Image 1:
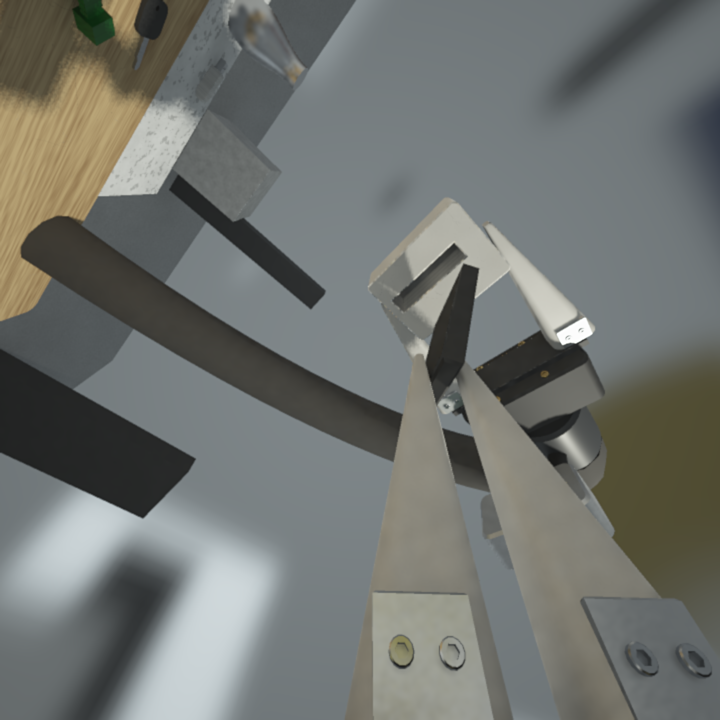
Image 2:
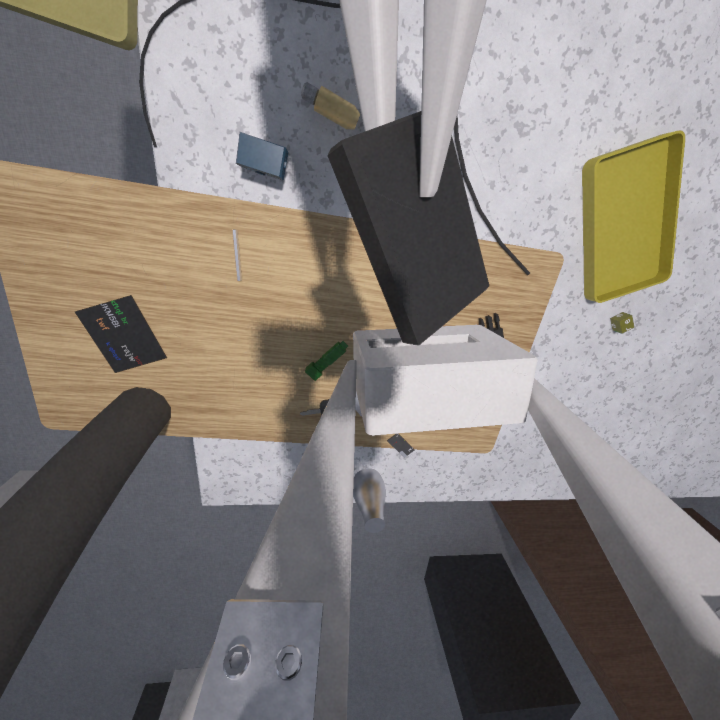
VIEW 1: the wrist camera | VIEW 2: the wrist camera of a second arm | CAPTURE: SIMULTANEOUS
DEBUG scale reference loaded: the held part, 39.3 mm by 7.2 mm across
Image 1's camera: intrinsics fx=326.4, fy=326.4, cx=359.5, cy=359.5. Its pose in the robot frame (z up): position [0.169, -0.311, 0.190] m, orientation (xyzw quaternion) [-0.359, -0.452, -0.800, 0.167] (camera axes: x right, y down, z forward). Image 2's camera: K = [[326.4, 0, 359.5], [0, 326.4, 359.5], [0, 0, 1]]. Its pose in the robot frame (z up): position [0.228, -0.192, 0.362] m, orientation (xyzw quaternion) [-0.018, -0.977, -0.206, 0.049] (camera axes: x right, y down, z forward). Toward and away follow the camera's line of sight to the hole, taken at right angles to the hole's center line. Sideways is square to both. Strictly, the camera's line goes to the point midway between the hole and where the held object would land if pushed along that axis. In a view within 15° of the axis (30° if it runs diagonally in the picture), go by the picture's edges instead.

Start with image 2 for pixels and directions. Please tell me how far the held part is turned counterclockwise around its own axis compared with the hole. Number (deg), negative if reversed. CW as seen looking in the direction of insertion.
30.6
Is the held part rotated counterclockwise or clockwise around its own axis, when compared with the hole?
counterclockwise
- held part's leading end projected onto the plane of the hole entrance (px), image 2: [446, 350]
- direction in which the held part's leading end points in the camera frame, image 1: [0.31, -0.73, 0.61]
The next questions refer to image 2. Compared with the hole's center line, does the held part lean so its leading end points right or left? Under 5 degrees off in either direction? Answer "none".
right
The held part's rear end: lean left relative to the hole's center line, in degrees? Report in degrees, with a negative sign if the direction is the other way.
20.3
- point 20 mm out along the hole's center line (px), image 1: [431, 292]
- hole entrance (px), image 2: [422, 340]
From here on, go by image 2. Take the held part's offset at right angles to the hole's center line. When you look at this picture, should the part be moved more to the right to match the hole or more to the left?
left
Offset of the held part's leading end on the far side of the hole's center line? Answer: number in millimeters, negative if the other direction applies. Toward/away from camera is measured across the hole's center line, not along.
-10.1
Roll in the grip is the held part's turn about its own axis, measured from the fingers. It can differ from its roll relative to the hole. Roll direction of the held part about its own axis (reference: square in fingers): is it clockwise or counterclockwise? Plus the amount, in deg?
clockwise, 8.4 degrees
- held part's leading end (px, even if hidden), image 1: [455, 298]
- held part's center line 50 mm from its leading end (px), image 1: [437, 377]
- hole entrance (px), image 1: [427, 279]
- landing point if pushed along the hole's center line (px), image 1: [451, 289]
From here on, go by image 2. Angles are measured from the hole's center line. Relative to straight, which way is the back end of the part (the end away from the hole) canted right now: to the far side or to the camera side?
Camera side
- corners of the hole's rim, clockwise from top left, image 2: [368, 339], [468, 334], [478, 341], [371, 347]
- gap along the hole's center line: 12.7 mm
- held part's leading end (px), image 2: [449, 315]
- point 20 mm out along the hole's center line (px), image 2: [425, 288]
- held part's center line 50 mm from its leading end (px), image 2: [398, 158]
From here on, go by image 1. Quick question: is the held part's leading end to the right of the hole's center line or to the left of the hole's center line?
right
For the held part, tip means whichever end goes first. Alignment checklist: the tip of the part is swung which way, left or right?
right
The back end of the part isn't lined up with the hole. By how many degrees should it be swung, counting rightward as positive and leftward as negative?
+20.0°
